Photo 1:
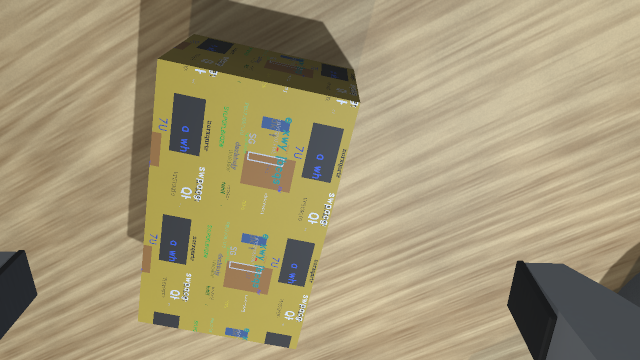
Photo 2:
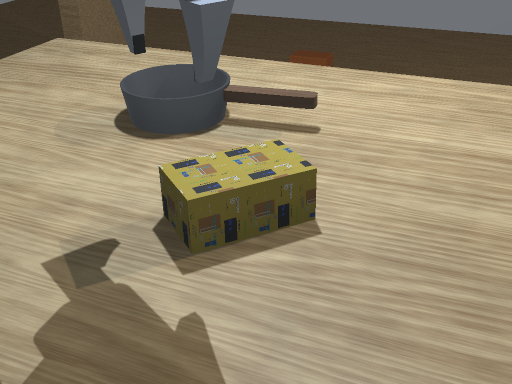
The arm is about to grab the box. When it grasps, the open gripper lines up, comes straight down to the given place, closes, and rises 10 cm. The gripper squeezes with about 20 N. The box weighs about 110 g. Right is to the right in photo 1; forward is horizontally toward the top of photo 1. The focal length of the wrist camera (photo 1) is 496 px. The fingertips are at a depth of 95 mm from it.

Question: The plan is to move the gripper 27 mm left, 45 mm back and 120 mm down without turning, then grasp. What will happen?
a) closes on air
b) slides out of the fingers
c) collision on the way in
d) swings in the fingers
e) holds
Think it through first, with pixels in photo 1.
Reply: Open fingertips: [141, 194] and [345, 198]
Their height above the table: 25 mm
Way in: clear.
The fingers overlap it by 26 mm from their tips.
Width at the pads: 74 mm
Once gripped, the pads press on it about 10° from head-on.
Weight: about 110 g
Center of mass: [246, 195], 1 mm horizontally from the middle of where it's gripped
The pads can hold that.
Answer: e

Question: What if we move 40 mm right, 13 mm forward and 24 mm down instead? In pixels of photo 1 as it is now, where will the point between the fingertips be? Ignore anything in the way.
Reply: [458, 166]

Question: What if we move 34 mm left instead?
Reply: [96, 275]

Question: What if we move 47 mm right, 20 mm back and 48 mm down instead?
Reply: [448, 236]

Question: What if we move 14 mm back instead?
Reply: [273, 332]

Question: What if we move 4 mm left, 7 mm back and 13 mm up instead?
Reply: [241, 353]

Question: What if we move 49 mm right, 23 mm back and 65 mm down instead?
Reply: [444, 214]
